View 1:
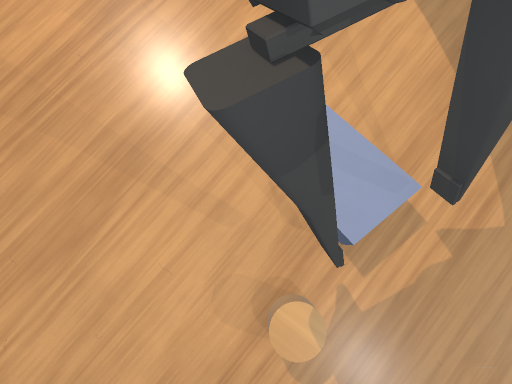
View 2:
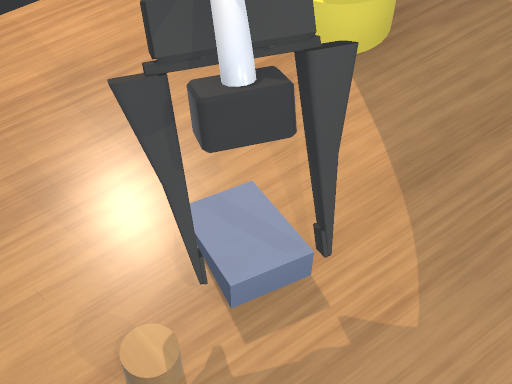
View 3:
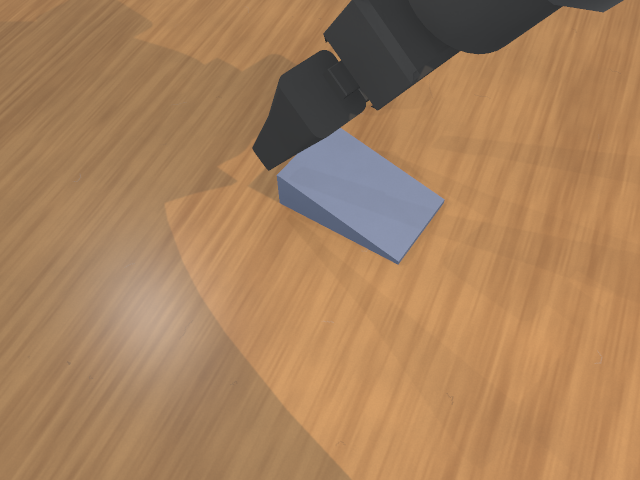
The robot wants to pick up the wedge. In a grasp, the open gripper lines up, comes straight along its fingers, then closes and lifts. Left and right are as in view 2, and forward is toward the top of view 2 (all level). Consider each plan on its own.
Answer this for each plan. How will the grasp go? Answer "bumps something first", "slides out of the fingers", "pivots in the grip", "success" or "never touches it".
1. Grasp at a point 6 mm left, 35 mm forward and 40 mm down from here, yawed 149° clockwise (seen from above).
bumps something first
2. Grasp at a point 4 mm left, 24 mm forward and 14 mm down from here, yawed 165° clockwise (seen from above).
success
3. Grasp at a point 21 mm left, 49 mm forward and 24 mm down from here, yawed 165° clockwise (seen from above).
success
